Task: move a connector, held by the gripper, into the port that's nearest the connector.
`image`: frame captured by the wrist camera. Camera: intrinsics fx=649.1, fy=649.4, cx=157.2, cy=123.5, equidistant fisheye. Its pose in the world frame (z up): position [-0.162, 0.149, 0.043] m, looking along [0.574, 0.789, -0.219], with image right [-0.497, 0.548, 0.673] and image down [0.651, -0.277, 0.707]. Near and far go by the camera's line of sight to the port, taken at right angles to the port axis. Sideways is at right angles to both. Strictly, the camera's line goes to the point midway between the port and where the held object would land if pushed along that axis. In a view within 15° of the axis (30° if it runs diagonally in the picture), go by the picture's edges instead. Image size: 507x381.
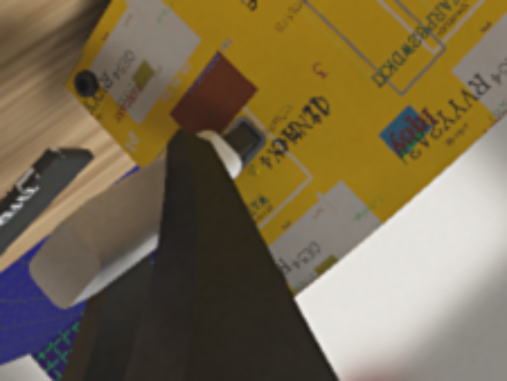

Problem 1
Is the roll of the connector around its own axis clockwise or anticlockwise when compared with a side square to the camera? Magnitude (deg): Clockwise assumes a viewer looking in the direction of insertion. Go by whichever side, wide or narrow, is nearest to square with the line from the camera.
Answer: 11° anticlockwise
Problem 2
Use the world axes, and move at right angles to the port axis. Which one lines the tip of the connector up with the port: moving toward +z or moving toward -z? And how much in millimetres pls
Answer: 0.0 mm
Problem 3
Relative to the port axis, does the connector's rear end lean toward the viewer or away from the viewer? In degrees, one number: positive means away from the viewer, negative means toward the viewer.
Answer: 1
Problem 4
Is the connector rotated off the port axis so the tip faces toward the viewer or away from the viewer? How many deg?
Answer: 1° toward
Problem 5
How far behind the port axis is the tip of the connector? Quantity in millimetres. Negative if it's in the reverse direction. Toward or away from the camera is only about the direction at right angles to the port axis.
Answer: -0.3
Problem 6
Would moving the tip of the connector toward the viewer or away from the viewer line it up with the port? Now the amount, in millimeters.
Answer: 0.3 mm away
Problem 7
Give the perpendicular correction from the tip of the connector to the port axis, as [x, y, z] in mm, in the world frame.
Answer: [0.3, 0.0, 0.0]
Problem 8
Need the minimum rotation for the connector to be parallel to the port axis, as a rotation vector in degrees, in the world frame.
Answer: [0, 0, -1]
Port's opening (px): (234, 150)
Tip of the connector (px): (234, 150)
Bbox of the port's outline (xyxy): [207, 119, 262, 180]
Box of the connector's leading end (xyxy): [209, 122, 260, 177]
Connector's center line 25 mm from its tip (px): (164, 198)
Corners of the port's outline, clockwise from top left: (243, 119), (262, 139), (225, 180), (207, 161)
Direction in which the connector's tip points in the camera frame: [0.55, -0.29, 0.78]
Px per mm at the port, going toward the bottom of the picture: 5.1
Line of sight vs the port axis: 33°
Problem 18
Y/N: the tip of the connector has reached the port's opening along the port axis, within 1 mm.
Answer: Yes
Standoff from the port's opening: 0.2 mm
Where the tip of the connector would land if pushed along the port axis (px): (234, 149)
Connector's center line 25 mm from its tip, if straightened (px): (164, 197)
